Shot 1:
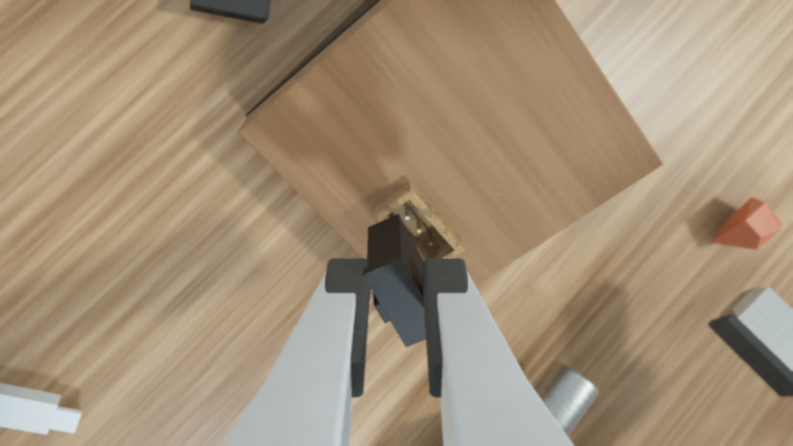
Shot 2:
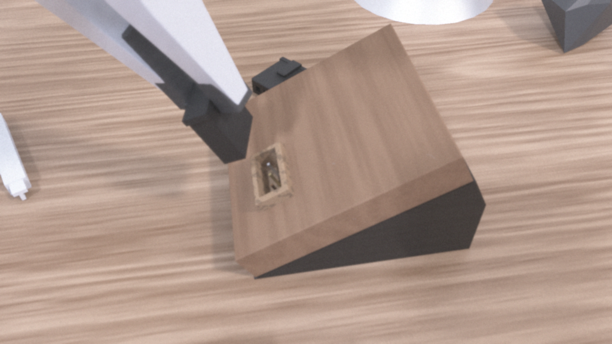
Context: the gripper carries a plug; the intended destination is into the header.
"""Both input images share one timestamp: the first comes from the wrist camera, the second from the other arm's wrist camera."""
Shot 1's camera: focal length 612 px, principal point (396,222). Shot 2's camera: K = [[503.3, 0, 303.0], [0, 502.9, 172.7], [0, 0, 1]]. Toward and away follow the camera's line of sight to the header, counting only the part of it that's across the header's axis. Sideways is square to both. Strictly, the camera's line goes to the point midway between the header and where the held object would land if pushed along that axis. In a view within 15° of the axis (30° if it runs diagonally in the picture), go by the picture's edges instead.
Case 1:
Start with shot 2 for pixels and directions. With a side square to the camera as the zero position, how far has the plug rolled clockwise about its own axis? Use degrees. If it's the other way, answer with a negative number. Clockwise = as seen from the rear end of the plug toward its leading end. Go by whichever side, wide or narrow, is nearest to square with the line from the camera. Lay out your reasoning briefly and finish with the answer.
Across its leading end, its midline runs from (229,143) to (250,137)
Square to the camera, that would run from (230,148) to (249,132)
So it's rolled about 36° clockwise
Final answer: +36

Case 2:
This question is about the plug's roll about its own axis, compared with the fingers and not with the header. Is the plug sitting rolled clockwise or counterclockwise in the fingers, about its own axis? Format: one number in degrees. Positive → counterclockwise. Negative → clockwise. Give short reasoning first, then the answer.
Across its leading end, its midline runs from (229,143) to (250,137)
Square in the fingers, that would run from (231,139) to (248,141)
So it's rolled about 25° counterclockwise
Final answer: +25

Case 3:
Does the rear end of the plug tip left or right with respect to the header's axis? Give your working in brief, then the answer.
Leading end at (239,140)
10 mm back along its center line: (220,117)
If it were straight, that would be at (218,117)
The difference has a component of 1.4 px right
At about 3.77 px/mm, that's 1.4 / 3.77 = 0.4 mm
Its rear end leans asin(0.4 / 10) = 2° that way, so its leading end points left
Final answer: Right

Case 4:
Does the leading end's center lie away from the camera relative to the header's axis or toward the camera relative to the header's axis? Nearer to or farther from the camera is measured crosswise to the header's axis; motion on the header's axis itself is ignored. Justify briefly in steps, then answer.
Shot 2: leading end at (239,140), header at (267,171)
Shot 1: leading end at (400,250), header at (419,234)
Let g be the gap along the axis, d the offset away from shot 2's camera, and s the offset to the right in shot 2
s ≈ 0.2 mm
In shot 2 it looks 11.5 mm out along the axis: 0.76 g + 0.65 d = 11.5
In shot 1 it looks 3.0 mm out along the axis: 0.49 g - 0.45 d - 0.74 s = 3.0
Solving: g = 10.9 mm, d = 4.9 mm
Final answer: Away

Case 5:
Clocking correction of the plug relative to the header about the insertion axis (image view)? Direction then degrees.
CCW 14 deg

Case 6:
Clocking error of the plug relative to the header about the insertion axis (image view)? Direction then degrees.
CW 14 deg
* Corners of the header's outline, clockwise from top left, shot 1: (382,218), (409,199), (454,249), (428,267)
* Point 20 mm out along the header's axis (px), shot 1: (422,285)
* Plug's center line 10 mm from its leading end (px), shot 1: (401,276)
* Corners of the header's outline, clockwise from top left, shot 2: (253,157), (274,146), (281,186), (259,197)
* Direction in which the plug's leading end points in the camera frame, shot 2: [0.43, 0.58, 0.69]
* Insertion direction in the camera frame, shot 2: [0.47, 0.56, 0.69]
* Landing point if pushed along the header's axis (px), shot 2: (260,163)
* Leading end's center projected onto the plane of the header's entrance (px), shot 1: (399,224)

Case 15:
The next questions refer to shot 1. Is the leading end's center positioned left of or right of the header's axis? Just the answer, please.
Left
